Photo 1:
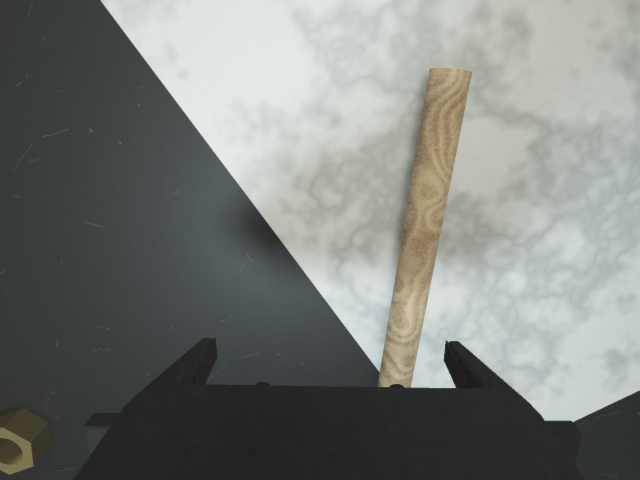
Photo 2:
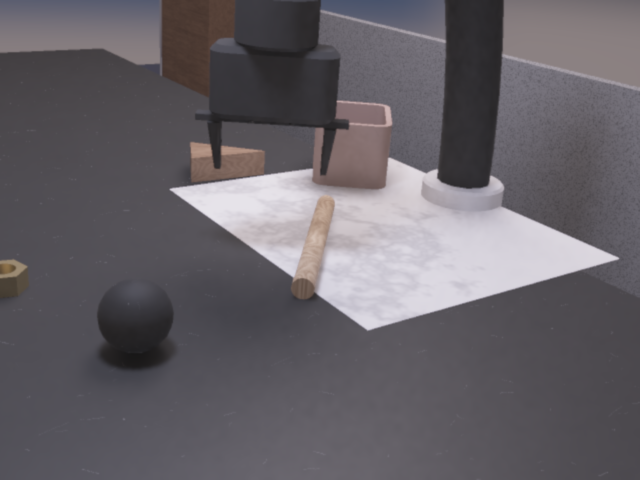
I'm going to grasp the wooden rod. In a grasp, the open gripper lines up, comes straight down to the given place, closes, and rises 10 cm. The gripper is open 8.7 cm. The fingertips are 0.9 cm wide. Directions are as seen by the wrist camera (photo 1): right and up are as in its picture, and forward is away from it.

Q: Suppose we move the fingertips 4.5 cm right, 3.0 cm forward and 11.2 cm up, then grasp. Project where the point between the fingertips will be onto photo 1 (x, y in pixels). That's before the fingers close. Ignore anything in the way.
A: (426, 85)

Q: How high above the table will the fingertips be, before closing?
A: 1.0 cm

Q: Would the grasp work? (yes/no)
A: yes

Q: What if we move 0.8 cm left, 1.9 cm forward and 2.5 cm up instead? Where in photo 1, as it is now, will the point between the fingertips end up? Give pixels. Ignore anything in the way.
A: (310, 278)

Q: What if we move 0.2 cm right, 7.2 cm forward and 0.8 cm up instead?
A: (329, 299)

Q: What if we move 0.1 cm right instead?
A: (332, 348)

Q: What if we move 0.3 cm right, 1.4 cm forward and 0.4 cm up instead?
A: (336, 330)

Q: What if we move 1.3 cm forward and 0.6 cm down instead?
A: (328, 355)

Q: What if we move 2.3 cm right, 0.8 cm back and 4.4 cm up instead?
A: (394, 233)

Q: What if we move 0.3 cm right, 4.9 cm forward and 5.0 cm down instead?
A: (333, 422)
